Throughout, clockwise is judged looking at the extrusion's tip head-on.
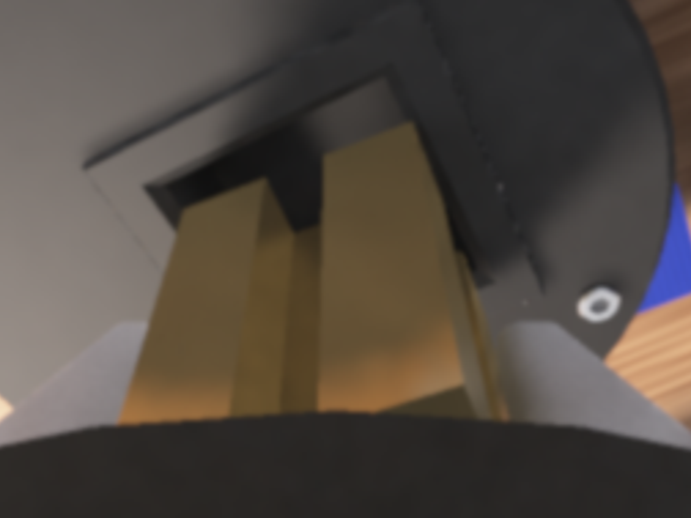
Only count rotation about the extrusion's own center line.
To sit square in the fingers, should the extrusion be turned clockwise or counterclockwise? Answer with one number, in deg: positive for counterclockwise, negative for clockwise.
+22
